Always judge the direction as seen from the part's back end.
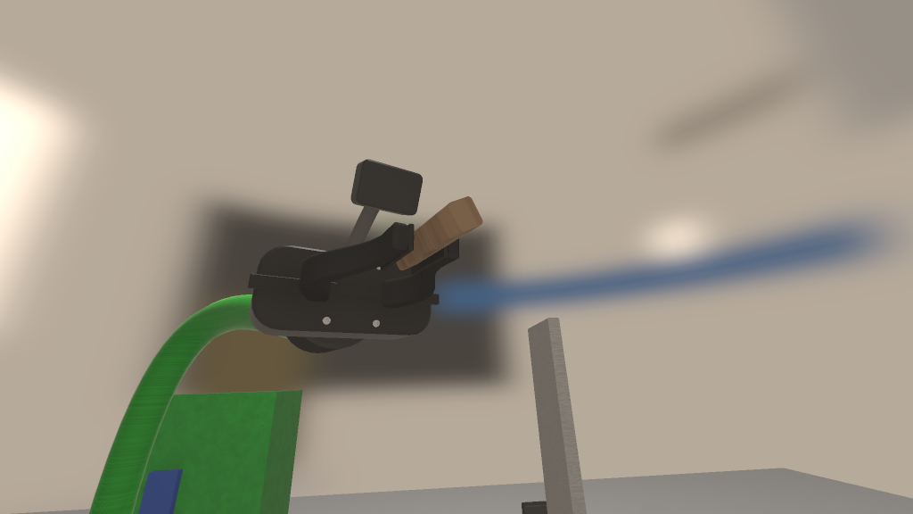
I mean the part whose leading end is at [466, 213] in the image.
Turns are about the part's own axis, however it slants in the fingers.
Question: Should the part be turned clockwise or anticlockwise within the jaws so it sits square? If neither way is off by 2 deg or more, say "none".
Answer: Anticlockwise
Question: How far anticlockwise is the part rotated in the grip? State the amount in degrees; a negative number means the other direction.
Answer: -29.8
